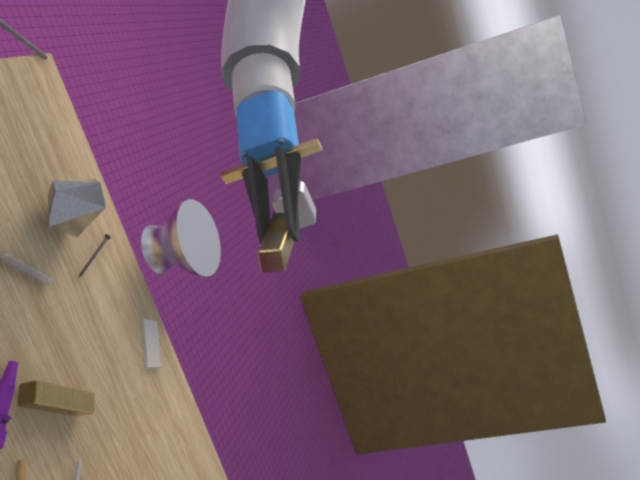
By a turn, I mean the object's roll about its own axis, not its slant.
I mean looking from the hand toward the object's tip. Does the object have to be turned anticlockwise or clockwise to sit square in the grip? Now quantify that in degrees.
13° clockwise
